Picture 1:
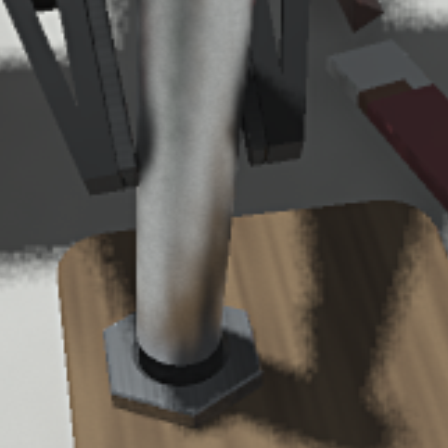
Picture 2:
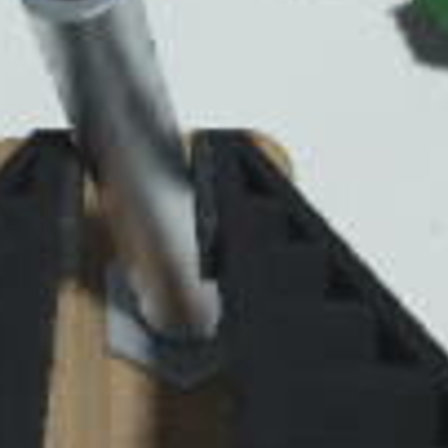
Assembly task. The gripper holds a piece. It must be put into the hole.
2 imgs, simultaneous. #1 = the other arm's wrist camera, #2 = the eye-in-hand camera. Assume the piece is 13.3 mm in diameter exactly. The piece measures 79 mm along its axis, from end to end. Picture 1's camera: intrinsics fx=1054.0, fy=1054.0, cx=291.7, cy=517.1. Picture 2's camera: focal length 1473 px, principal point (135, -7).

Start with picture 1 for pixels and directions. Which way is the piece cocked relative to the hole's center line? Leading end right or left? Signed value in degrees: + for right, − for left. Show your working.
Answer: Leading end at (178, 332)
50 mm back along its center line: (192, 49)
If it were straight, that would be at (145, 34)
The difference has a component of 44.5 px right
At about 8.45 px/mm, that's 44.5 / 8.45 = 5.3 mm
Its top leans asin(5.3 / 50) = 6° that way, so its leading end points left
Answer: -6

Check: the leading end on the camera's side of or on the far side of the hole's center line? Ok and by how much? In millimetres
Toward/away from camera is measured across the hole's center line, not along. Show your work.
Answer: Picture 1: leading end at (178, 332), hole at (181, 349)
Picture 2: leading end at (183, 299), hole at (184, 300)
Let g be the gap along the axis, d the offset away from picture 1's camera, and s the offset to the right in picture 1
s ≈ -0.1 mm
In picture 1 it looks 2.6 mm out along the axis: 0.69 g + 0.72 d = 2.6
In picture 2 it looks 0.3 mm out along the axis: 0.4 g - 0.91 d + 0.14 s = 0.3
Solving: g = 2.8 mm, d = 0.9 mm
Answer: 0.9 mm to the far side

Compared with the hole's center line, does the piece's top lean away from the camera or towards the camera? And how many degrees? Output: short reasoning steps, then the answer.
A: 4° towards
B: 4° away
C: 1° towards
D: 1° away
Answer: Leading end at (178, 332)
50 mm back along its center line: (192, 49)
If it were straight, that would be at (145, 34)
The difference has a component of 15.6 px towards the camera
At about 4.79 px/mm, that's 15.6 / 4.79 = 3.3 mm
Its top leans asin(3.3 / 50) = 4° that way, so its leading end points away from the camera
Answer: A
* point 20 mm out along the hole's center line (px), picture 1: (170, 252)
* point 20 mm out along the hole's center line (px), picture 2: (176, 244)
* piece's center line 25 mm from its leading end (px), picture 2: (155, 215)
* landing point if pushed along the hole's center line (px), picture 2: (184, 306)
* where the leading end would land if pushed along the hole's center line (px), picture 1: (180, 345)

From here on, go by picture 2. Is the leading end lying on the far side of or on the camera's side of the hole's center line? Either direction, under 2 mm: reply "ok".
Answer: ok

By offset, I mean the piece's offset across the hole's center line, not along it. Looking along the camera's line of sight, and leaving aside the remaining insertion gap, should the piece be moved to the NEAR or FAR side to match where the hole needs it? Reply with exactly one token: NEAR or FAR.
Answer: FAR
